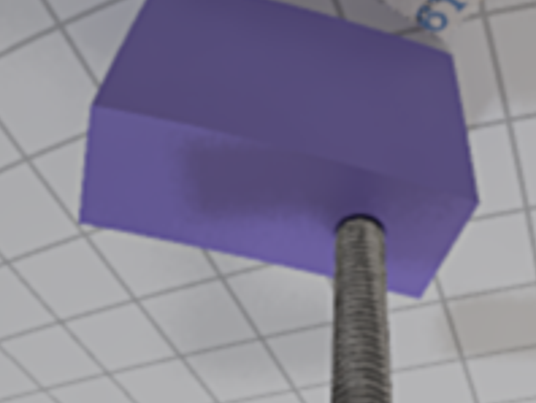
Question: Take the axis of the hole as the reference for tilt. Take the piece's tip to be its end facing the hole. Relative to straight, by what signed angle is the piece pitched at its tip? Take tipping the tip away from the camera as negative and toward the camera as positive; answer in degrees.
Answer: -7°

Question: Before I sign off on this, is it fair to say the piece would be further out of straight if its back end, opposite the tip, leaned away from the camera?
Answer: No
